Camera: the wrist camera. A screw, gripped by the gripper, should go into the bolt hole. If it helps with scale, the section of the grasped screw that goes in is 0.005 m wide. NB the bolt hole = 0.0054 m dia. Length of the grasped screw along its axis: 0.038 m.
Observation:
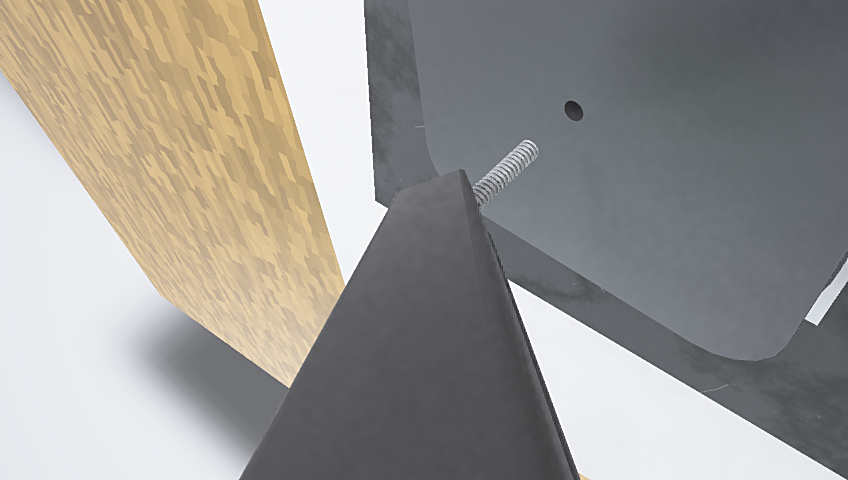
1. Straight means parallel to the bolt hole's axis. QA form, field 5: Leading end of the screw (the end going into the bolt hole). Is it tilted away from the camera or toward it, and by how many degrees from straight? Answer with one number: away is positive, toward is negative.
-4°
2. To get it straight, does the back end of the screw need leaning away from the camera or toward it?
Toward the camera
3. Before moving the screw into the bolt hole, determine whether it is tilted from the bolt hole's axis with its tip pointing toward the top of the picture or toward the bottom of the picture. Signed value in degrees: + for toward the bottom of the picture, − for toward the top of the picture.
-4
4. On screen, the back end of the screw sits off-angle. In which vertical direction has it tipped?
Down
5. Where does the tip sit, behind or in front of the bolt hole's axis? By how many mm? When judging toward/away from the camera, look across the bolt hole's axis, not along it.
In front, 0.4 mm
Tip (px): (531, 148)
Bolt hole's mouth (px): (573, 111)
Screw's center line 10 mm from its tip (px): (502, 174)
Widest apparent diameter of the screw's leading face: 21 px
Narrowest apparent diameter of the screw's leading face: 12 px
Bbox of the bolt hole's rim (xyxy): [564, 100, 583, 121]
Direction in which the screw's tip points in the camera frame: [0.69, -0.64, 0.35]
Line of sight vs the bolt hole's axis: 47°
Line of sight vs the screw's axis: 56°
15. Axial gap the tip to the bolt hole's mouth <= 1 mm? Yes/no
No
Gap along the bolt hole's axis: 16.9 mm
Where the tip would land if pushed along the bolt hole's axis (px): (576, 112)
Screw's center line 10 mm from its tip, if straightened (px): (501, 170)
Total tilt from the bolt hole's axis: 6°
